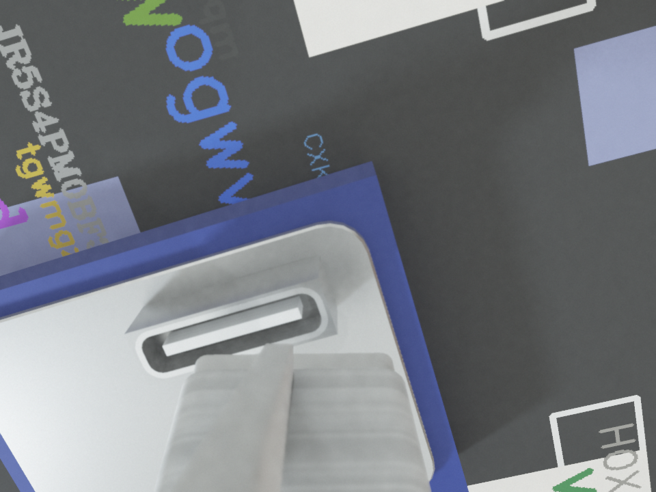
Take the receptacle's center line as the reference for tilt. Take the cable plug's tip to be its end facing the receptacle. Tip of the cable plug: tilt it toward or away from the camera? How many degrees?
Away, 6°
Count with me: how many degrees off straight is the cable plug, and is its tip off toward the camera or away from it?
6 degrees, toward the camera.
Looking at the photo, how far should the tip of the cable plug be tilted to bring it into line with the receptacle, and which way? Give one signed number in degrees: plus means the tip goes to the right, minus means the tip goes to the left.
4°
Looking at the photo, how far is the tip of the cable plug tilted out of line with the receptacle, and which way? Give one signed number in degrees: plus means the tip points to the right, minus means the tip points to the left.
-4°
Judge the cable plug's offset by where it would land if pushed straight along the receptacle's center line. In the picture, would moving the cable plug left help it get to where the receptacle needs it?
Yes
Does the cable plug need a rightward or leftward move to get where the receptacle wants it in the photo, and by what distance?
Leftward, 13.0 mm
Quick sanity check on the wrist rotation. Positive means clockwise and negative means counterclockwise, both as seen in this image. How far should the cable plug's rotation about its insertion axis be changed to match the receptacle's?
-18°
